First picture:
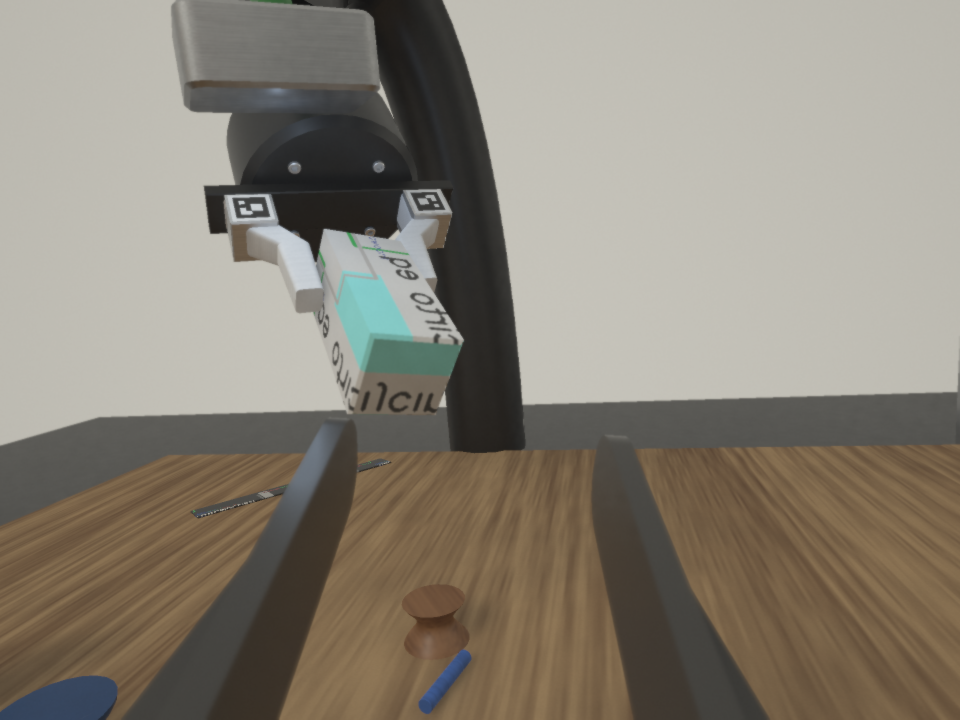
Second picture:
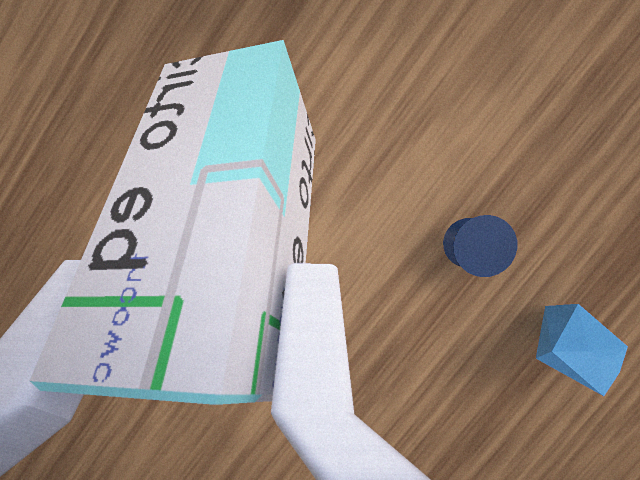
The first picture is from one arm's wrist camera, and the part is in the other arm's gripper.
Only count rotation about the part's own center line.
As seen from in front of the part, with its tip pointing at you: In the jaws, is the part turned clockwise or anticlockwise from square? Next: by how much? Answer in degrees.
12° clockwise

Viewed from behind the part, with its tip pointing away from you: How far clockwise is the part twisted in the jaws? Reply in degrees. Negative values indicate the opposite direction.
-12

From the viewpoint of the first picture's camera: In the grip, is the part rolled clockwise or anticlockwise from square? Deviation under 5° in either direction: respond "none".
Clockwise
